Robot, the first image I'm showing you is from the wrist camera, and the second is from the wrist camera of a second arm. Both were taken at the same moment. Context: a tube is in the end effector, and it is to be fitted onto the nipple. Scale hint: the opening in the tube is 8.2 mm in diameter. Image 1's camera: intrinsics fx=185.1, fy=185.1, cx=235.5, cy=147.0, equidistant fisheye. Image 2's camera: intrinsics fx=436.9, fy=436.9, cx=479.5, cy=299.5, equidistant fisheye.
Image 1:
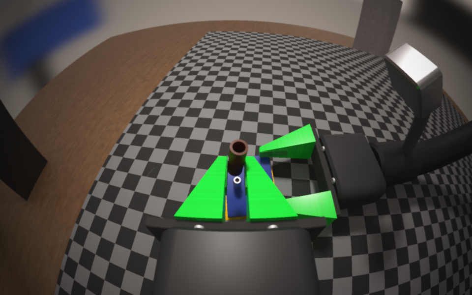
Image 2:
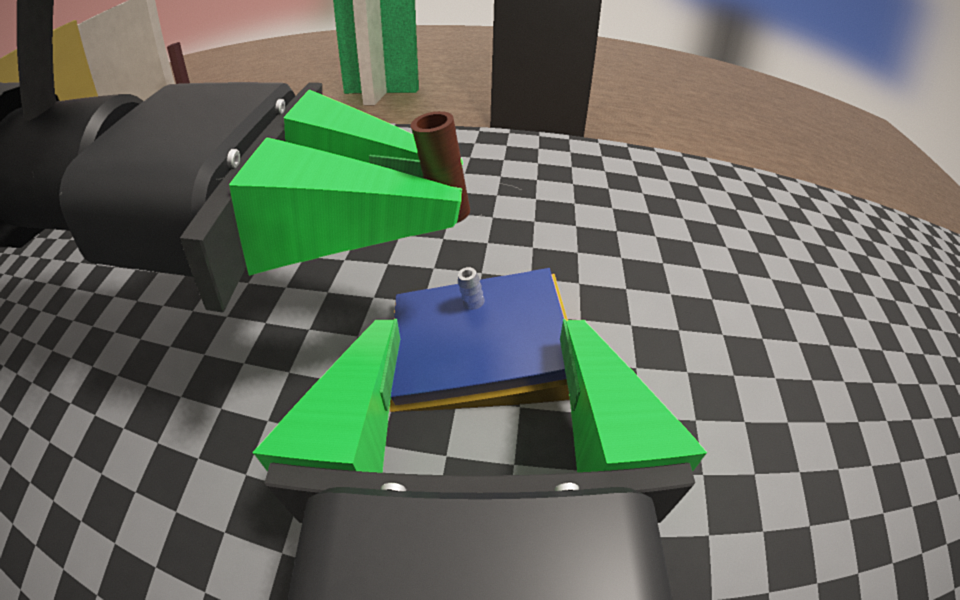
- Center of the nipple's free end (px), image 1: (237, 180)
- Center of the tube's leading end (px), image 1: (234, 169)
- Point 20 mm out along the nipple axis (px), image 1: (237, 171)
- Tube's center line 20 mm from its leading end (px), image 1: (237, 156)
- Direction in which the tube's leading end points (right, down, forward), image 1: [-0.08, 0.53, 0.84]
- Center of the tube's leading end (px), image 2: (451, 212)
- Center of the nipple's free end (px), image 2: (466, 273)
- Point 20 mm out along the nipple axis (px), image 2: (455, 226)
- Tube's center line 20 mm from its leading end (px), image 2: (440, 158)
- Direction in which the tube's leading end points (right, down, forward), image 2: [0.12, 0.62, 0.78]
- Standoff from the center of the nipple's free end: 24 mm
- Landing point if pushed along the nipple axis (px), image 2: (465, 270)
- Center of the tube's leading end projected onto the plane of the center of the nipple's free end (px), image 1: (235, 180)
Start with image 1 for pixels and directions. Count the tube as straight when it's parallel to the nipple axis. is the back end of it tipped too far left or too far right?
right
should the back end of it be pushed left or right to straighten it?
left
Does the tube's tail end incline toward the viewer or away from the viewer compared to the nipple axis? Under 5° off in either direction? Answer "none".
none
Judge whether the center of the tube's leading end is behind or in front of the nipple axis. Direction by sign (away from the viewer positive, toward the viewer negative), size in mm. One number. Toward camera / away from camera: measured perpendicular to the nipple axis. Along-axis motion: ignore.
0
